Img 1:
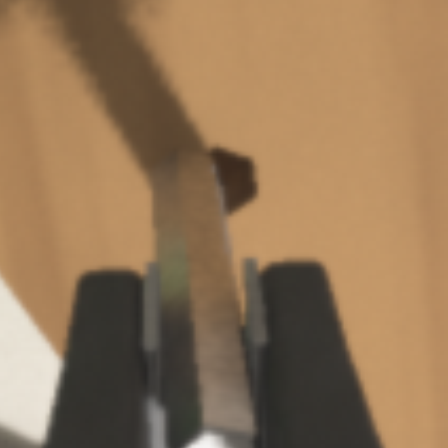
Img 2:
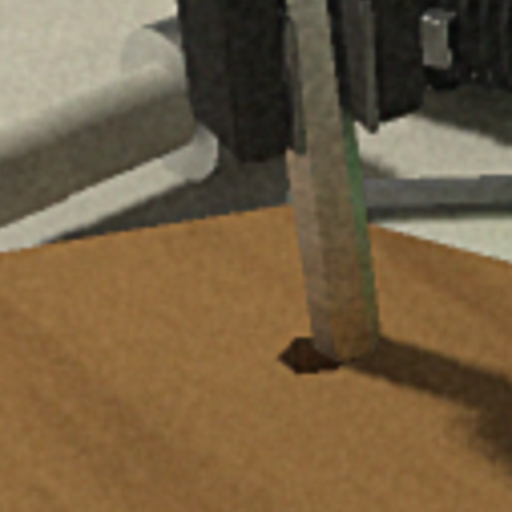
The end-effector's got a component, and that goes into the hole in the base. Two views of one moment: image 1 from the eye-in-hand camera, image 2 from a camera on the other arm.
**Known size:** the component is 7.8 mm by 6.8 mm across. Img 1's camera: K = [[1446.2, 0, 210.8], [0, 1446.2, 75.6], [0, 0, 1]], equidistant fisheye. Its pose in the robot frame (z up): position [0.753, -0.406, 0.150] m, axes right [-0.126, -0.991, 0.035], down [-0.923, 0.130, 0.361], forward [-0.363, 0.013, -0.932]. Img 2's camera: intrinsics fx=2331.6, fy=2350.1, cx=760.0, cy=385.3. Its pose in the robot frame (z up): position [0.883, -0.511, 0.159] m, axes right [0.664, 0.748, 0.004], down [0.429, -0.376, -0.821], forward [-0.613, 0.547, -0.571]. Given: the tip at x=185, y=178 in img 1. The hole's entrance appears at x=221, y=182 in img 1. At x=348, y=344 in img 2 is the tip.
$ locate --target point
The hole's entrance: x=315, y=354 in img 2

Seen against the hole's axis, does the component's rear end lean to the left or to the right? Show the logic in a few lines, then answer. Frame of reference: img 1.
Tip at x=185, y=178
30 mm back along its center line: x=201, y=317
If it were straight, that would be at x=192, y=324
The difference has a component of 9.4 px to the right
At about 11.46 px/mm, that's 9.4 / 11.46 = 0.8 mm
Its rear end leans asin(0.8 / 30) = 2° that way, so its tip points to the left
Final answer: Right
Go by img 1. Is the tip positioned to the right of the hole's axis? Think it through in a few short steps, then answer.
Tip at x=185, y=178, hole at x=221, y=182
Gap along the axis ≈ 0.3 mm
Pushed straight in, it lands at x=185, y=177
Its miss has a component of 35.1 px to the left
Scale that way ≈ 9.41 px/mm
Offset = 35.1 / 9.41 = 3.7 mm
Final answer: No
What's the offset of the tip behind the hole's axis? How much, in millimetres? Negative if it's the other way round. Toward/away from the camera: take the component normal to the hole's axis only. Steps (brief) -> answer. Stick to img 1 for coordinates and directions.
Img 1: tip at x=185, y=178, hole at x=221, y=182
Img 2: tip at x=348, y=344, hole at x=315, y=354
Let g be the gap along the axis, d the offset away from img 1's camera, and s the offset to the right in img 1
s ≈ -3.7 mm
In img 1 it looks -0.8 mm out along the axis: 0.43 g + 0.9 d + 0.03 s = -0.8
In img 2 it looks 0.7 mm out along the axis: 0.83 g + 0.5 d - 0.23 s = 0.7
Solving: g = 0.4 mm, d = -1.0 mm
Final answer: -1.0
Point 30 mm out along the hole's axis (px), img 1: x=235, y=328
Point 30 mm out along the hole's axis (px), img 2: x=286, y=117
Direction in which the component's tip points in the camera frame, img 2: [0.00, 0.80, 0.60]
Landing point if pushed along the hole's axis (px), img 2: x=348, y=346
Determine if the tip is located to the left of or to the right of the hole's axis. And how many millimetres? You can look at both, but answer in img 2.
3.7 mm right
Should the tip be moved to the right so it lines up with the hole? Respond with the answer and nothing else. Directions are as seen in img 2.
No
